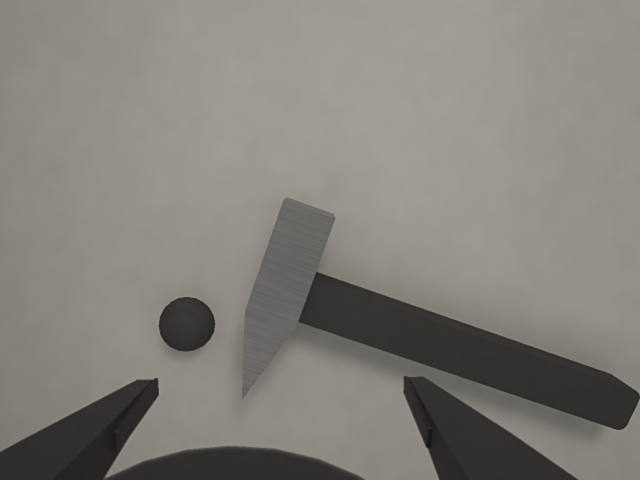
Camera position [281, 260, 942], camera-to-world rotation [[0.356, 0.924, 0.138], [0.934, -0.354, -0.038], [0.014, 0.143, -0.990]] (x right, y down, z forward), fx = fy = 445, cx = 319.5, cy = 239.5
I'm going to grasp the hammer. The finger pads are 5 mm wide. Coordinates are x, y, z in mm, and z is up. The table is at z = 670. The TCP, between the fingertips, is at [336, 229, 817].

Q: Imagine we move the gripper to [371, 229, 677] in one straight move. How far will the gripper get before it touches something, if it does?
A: About 121 mm

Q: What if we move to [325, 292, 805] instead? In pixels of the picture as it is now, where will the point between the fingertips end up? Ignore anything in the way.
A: [459, 270]

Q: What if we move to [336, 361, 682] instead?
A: [508, 201]

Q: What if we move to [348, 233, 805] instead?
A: [309, 395]
